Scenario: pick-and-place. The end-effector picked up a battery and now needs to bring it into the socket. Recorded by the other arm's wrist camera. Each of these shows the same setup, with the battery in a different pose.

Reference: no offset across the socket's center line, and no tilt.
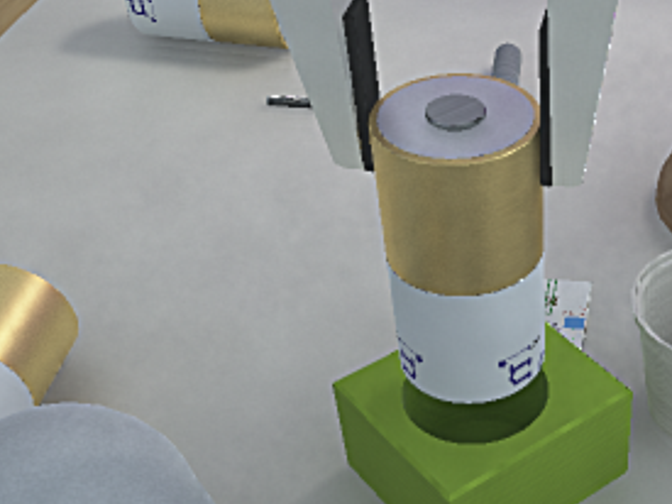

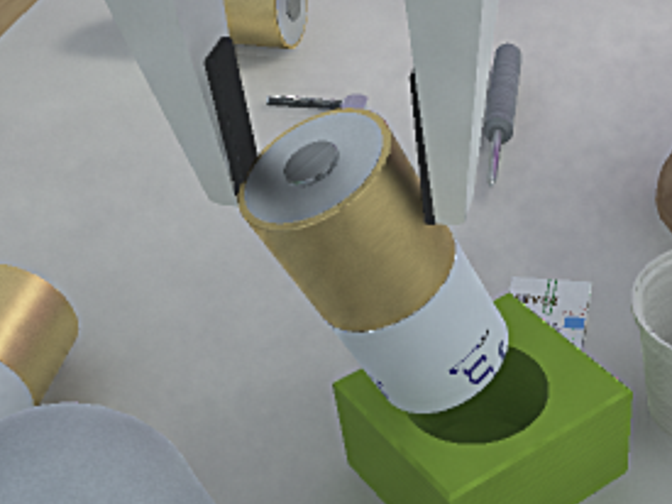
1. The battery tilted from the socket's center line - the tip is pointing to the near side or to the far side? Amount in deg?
Far side, 6°

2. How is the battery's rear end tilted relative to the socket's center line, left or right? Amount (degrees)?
Left, 20°

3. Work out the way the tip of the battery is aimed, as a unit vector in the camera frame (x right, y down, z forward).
[0.32, 0.56, 0.76]

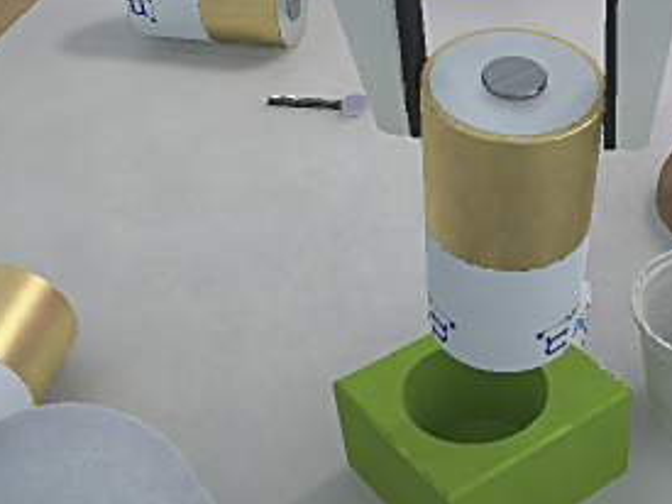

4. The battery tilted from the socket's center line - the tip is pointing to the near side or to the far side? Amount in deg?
Far side, 7°

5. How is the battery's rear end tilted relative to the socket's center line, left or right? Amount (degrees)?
Right, 3°

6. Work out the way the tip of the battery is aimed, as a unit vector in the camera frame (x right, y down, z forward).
[-0.08, 0.61, 0.79]

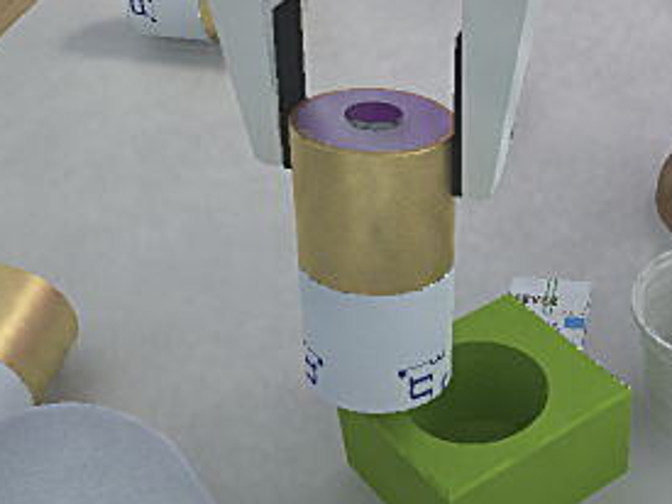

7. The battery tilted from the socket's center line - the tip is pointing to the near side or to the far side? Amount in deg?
Near side, 7°

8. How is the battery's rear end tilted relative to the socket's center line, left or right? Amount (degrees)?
Right, 6°

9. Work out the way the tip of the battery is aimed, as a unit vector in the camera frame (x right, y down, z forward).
[-0.09, 0.79, 0.60]

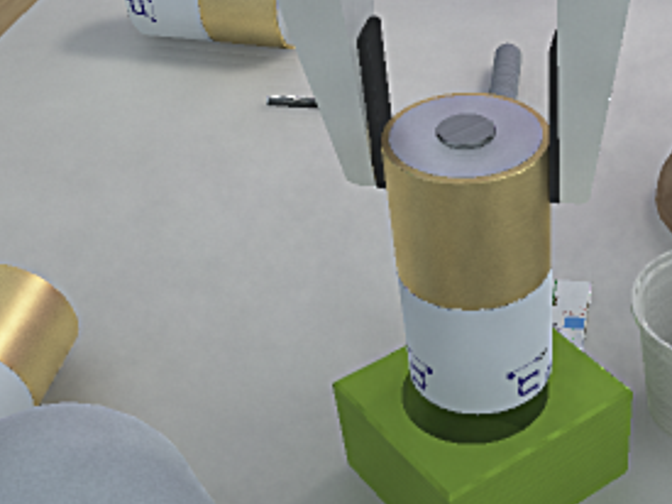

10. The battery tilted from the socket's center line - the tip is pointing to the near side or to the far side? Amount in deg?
0°

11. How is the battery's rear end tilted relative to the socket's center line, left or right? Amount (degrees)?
0°

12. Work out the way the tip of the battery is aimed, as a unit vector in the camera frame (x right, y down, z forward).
[-0.01, 0.70, 0.71]

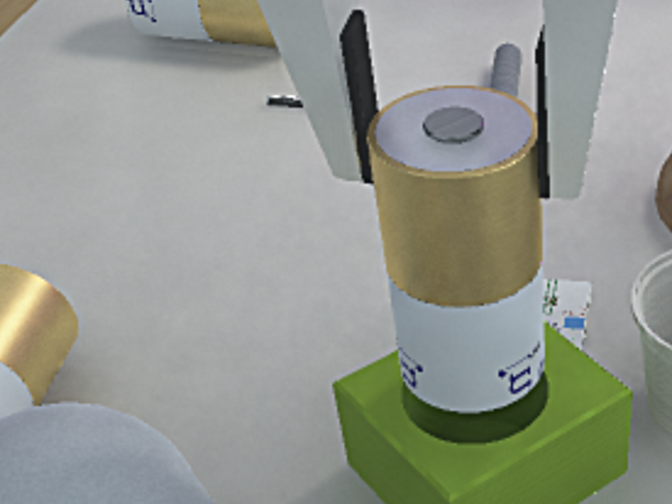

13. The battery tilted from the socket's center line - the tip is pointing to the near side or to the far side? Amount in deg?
0°

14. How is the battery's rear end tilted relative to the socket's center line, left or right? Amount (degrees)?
0°

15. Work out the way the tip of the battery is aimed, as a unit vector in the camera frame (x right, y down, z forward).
[0.00, 0.70, 0.71]
